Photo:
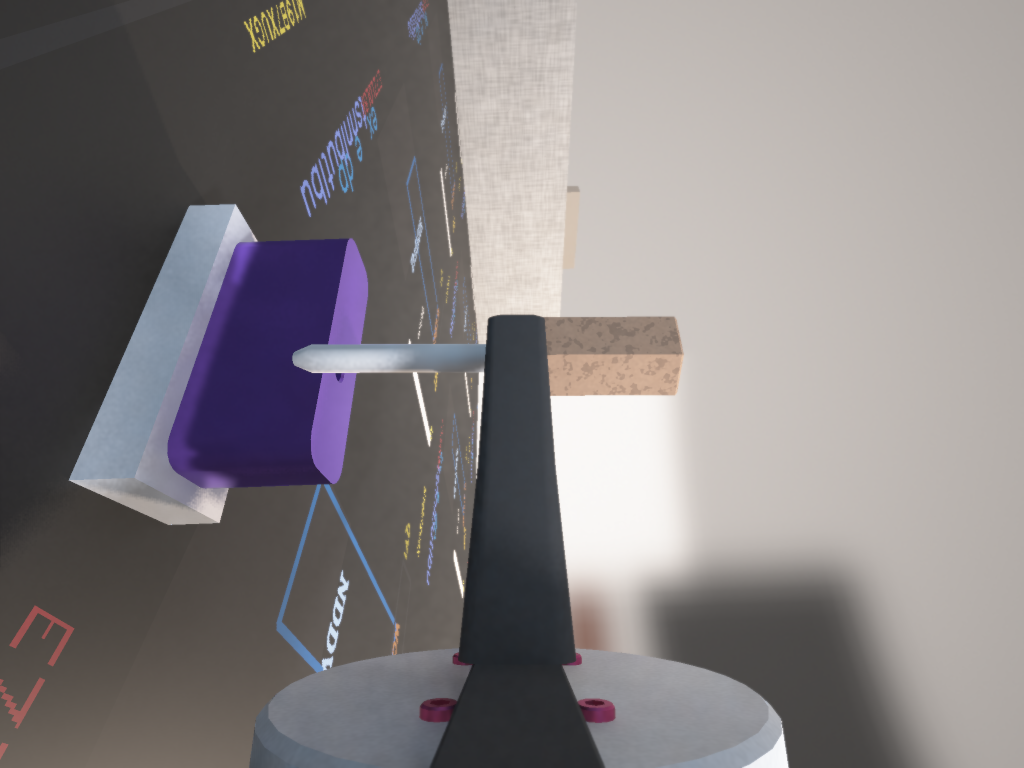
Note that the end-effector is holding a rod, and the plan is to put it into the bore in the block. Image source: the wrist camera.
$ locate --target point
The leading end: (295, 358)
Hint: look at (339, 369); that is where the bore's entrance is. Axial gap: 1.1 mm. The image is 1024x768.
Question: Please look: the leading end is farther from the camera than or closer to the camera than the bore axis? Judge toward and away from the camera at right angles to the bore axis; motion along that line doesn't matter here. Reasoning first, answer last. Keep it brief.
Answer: Leading end at (295, 358), bore at (339, 369)
Gap along the axis ≈ 1.1 mm
Pushed straight in, it lands at (290, 358)
Its miss has a component of 48.3 px closer to the camera
Scale that way ≈ 1.71 px/mm
Offset = 48.3 / 1.71 = 28.2 mm
=> closer

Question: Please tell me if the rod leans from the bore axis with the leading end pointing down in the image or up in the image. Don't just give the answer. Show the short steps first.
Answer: Leading end at (295, 358)
50 mm back along its center line: (553, 357)
If it were straight, that would be at (553, 349)
The difference has a component of 8.3 px down in the image
At about 5.17 px/mm, that's 8.3 / 5.17 = 1.6 mm
Its rear end leans asin(1.6 / 50) = 2° that way, so its leading end points up in the image
=> up

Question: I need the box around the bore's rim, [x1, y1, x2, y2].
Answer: [335, 357, 343, 380]

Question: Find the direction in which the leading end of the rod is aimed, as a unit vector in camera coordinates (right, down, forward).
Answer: [-1.00, 0.00, 0.01]

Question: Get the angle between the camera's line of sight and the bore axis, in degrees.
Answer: 71
